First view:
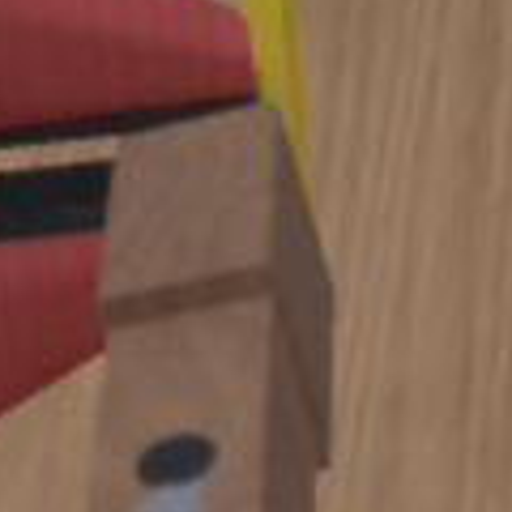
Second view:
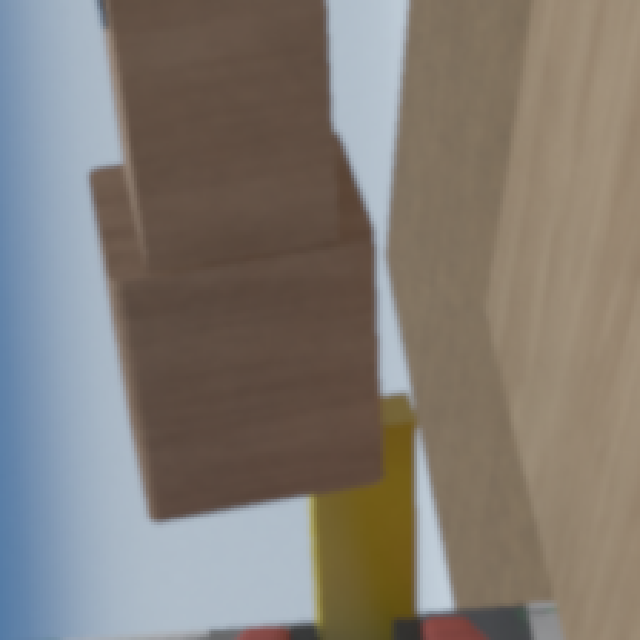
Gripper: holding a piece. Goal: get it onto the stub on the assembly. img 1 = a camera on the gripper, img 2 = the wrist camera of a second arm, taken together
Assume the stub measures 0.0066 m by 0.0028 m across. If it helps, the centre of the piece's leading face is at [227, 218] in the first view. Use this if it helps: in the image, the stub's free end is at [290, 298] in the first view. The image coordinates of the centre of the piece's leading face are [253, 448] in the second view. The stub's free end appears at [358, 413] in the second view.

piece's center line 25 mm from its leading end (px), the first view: [208, 467]
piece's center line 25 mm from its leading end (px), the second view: [216, 79]
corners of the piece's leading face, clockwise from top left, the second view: [126, 412], [349, 372], [386, 485], [149, 529]
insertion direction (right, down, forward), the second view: [0.05, 0.73, 0.68]
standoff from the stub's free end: 0.5 mm
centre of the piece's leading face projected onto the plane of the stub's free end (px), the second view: [254, 454]
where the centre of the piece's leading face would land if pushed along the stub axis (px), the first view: [227, 213]
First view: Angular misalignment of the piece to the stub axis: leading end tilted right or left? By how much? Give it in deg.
right, 3°
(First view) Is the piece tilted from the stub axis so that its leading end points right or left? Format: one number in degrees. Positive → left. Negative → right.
-3
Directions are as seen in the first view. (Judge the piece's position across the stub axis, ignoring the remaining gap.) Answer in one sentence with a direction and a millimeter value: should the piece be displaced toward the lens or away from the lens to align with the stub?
It should be displaced 6.1 mm away from the lens.
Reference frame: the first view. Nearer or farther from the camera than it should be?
nearer
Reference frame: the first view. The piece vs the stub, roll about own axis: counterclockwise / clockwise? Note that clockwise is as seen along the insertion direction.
counterclockwise
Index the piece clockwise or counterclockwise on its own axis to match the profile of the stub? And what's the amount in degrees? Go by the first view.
clockwise, 2°
